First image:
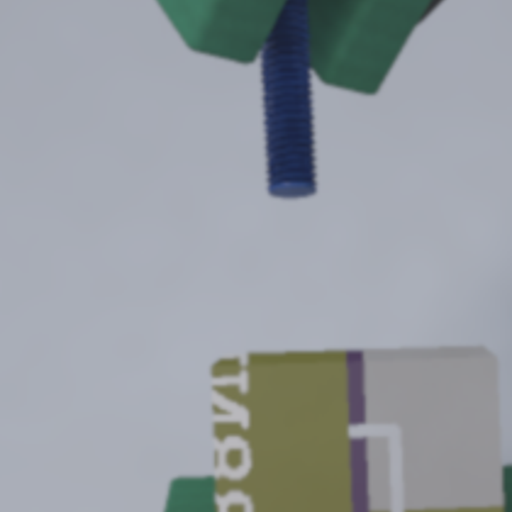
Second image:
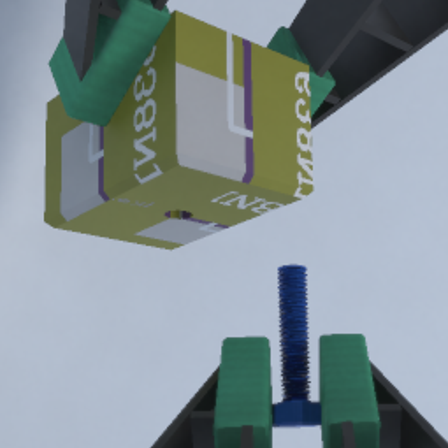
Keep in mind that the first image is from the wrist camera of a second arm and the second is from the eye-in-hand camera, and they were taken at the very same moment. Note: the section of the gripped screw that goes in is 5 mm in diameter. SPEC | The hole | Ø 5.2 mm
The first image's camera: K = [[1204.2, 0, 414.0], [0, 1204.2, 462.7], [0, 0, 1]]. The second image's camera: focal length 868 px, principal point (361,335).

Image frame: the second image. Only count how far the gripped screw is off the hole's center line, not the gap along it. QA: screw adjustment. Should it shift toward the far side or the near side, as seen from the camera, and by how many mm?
Far side, 18 mm
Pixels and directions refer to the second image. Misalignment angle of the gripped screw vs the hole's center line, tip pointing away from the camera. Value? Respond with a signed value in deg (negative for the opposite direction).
-2
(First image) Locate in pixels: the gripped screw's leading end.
(292,192)
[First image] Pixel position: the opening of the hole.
(347,367)
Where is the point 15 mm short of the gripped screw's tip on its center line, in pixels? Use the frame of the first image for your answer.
(284,38)
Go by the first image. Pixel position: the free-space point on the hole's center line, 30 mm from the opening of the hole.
(338,112)
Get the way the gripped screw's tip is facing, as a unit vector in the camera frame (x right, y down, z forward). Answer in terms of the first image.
[0.05, 1.00, -0.02]
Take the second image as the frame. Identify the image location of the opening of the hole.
(178,214)
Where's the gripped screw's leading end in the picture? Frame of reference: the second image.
(292,267)
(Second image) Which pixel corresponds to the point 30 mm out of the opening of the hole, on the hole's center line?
(179,376)
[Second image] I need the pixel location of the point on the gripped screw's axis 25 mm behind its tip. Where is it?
(296,420)
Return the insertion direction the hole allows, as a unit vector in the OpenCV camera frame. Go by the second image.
[-0.04, -0.98, 0.17]
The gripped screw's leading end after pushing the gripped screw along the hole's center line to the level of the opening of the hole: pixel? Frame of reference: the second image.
(289,181)
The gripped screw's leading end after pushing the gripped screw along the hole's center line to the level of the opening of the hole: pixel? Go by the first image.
(298,346)
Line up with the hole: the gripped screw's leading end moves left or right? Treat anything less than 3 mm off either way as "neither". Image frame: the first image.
Right
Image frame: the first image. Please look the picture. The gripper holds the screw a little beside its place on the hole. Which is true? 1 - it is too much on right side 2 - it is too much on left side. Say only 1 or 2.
2
